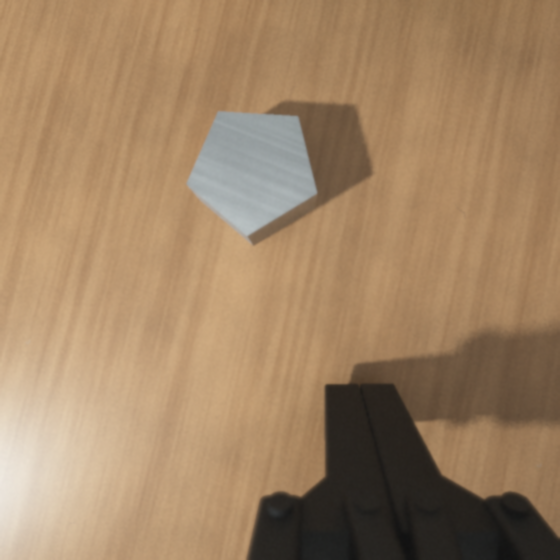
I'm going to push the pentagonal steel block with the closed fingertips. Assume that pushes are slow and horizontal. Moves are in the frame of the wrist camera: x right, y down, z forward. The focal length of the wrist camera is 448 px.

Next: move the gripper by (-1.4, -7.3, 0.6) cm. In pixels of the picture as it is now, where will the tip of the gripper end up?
(308, 154)

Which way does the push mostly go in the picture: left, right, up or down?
up

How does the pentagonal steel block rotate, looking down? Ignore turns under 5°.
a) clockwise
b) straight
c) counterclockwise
c
